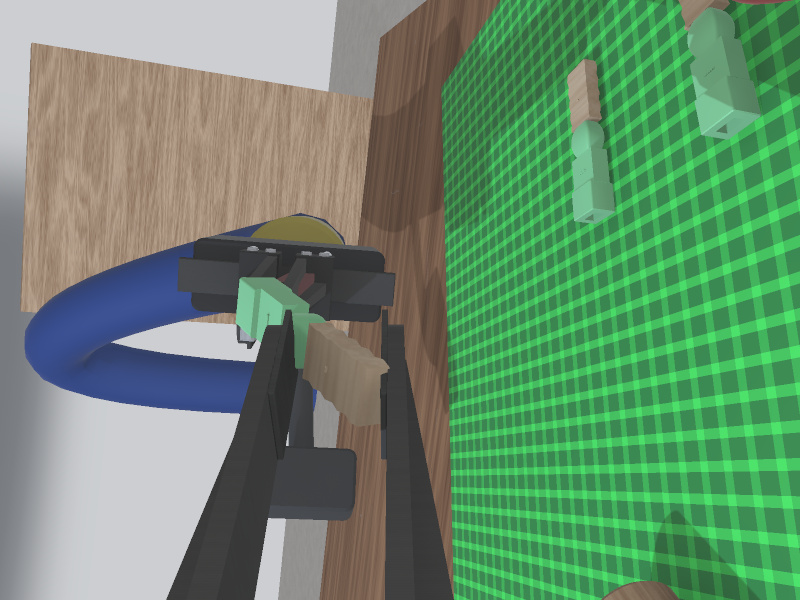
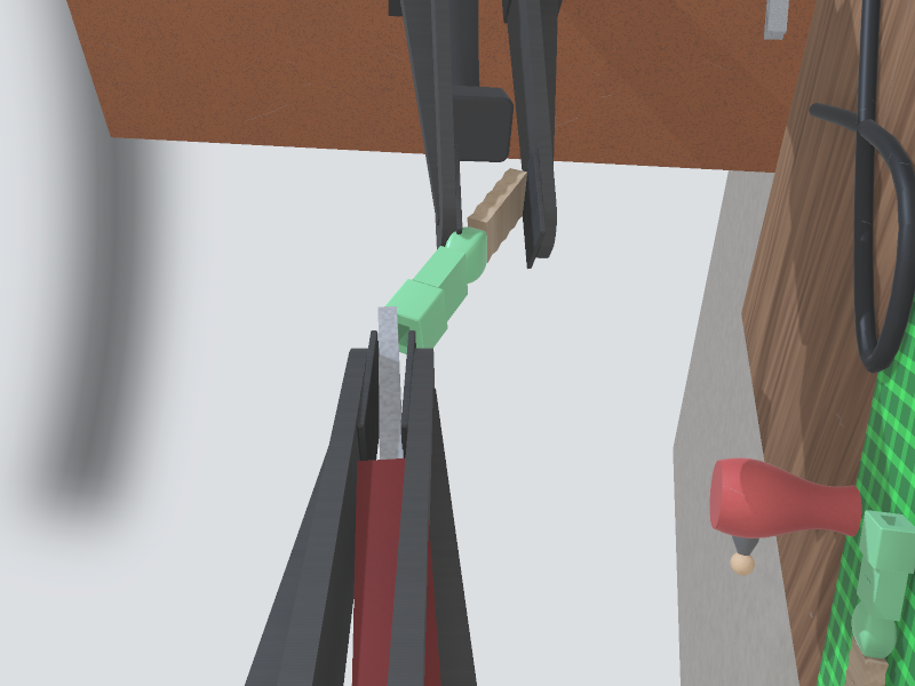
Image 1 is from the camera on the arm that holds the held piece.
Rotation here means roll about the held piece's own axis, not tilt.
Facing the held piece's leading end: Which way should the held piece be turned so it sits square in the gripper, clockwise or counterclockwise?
clockwise
